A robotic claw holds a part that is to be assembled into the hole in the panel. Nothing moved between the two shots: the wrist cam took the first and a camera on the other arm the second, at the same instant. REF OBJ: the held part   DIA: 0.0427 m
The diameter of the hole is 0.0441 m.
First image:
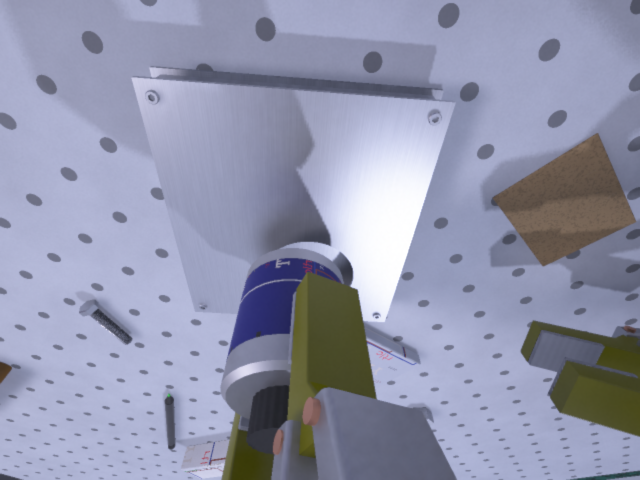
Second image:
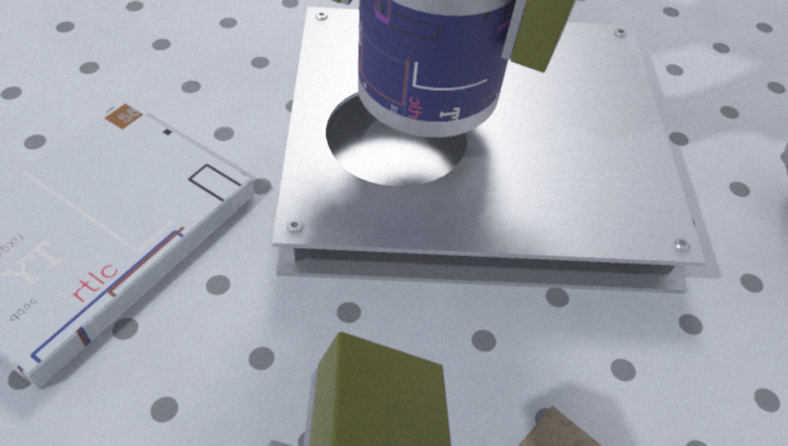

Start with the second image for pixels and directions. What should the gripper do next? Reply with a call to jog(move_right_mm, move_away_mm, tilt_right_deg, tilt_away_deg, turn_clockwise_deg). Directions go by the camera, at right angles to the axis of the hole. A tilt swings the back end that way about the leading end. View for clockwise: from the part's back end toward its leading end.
jog(-8.1, -6.7, 0, 1, 0)
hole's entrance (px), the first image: (308, 276)
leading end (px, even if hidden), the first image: (295, 281)
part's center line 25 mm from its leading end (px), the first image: (291, 327)
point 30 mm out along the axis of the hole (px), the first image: (306, 327)
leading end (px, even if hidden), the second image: (427, 90)
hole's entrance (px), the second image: (396, 132)
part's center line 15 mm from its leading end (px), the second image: (433, 50)
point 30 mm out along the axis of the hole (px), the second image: (403, 54)
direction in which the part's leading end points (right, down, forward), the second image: [-0.06, 0.60, 0.80]
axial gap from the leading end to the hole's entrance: 12.0 mm
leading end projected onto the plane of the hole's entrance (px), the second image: (424, 119)
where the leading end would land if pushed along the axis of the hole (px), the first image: (296, 262)
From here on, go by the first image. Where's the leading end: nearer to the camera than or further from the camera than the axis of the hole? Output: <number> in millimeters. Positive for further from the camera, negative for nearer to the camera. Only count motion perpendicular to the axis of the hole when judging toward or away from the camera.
-8.5
